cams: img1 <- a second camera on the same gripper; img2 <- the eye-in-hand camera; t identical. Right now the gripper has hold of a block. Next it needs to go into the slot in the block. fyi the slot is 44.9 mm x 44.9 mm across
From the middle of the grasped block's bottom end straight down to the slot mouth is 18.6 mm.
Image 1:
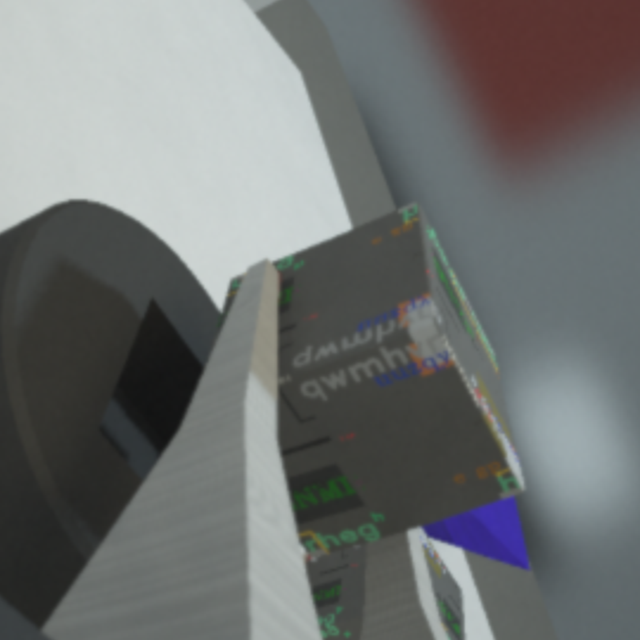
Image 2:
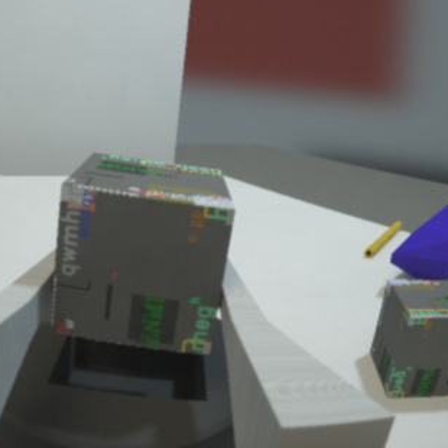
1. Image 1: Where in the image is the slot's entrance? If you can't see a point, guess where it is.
(190, 434)
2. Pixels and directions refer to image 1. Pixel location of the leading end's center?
(266, 415)
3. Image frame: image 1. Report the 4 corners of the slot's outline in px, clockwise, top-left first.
(152, 296), (257, 435), (237, 579), (98, 429)
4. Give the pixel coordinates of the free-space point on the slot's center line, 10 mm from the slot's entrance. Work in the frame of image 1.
(231, 419)
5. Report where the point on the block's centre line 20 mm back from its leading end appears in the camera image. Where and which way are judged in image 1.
(360, 383)
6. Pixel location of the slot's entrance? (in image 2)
(133, 353)
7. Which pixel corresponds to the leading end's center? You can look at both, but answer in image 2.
(136, 309)
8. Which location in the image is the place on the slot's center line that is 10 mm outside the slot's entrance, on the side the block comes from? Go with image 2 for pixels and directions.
(135, 328)
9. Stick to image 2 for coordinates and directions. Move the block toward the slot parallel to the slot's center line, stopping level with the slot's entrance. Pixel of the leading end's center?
(132, 358)
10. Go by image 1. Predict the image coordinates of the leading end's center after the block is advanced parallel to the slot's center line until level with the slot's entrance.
(188, 443)
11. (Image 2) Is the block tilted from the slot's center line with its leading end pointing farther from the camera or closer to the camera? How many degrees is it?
1 deg farther
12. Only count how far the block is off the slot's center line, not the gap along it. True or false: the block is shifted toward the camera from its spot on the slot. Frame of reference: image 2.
True
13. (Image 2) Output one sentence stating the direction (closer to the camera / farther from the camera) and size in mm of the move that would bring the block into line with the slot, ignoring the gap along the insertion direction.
Move it 3 mm farther from the camera.
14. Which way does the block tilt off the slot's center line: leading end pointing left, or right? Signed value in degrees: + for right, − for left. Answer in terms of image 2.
-2
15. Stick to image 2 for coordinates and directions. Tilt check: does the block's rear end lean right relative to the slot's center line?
Yes
